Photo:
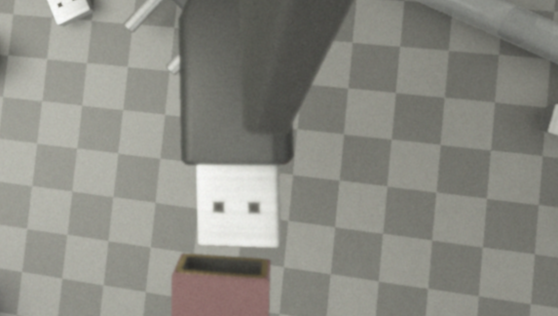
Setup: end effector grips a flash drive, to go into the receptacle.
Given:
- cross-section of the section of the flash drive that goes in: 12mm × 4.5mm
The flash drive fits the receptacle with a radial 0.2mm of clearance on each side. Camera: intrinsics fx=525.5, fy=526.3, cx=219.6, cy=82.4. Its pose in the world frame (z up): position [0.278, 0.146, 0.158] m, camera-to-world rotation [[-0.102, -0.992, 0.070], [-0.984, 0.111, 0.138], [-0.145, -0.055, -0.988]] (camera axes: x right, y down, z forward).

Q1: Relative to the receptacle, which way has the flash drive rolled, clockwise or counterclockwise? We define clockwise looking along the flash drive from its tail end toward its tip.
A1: Clockwise
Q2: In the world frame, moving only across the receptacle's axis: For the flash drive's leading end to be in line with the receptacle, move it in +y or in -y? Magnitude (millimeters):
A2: 3.0 mm +y
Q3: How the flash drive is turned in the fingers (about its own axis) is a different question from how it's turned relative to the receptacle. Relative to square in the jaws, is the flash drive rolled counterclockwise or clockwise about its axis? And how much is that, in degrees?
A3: 30.4° clockwise
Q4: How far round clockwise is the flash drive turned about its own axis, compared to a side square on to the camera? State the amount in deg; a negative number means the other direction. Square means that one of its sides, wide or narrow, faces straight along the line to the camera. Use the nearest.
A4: 11.7
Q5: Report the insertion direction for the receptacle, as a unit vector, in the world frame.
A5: [-0.97, 0.14, -0.18]
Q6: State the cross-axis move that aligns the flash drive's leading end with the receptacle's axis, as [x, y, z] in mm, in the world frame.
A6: [1.0, 3.0, -3.1]
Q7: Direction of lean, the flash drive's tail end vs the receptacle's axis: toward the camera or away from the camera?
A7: Away
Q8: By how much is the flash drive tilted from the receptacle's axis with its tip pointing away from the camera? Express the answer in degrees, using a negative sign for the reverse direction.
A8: -10.8
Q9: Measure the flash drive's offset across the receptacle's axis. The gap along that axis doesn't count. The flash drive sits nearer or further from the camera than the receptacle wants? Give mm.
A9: Nearer, 3.5 mm.
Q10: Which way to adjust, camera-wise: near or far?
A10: Far.
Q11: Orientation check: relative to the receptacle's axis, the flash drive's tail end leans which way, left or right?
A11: Left
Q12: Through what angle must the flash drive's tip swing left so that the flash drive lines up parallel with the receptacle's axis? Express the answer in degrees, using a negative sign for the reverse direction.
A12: 2.3
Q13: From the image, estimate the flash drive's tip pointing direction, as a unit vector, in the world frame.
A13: [-1.00, 0.08, 0.00]
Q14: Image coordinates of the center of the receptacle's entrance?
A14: x=222, y=265
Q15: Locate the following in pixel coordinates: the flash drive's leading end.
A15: x=240, y=243
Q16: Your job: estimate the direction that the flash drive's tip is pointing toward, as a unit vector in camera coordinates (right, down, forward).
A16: [0.02, 1.00, -0.06]
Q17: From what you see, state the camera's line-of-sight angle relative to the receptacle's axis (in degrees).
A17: 63.3
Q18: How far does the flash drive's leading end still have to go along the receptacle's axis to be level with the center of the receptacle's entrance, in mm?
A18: 5.3 mm
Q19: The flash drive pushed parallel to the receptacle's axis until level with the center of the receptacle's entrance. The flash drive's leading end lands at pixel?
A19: x=239, y=276
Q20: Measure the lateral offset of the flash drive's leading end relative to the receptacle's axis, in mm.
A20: 4.4
